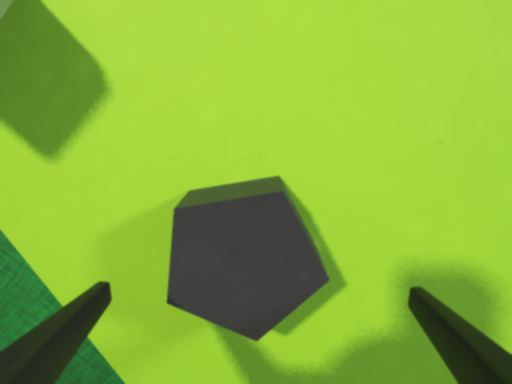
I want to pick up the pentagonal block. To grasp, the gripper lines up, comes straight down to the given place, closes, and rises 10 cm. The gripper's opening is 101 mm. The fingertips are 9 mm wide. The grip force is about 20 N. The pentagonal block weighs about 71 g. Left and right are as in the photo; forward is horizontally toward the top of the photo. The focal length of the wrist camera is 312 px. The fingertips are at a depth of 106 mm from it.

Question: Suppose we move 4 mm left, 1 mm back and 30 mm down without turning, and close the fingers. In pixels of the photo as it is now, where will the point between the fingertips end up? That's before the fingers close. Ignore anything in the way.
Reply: [250, 255]

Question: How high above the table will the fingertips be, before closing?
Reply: 15 mm

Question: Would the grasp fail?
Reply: No.

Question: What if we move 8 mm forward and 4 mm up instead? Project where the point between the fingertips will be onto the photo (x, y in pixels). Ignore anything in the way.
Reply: [258, 280]

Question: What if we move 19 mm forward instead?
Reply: [259, 242]

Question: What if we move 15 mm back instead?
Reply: [258, 331]

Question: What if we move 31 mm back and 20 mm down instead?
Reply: [259, 329]

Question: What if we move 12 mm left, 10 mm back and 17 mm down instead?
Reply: [229, 290]
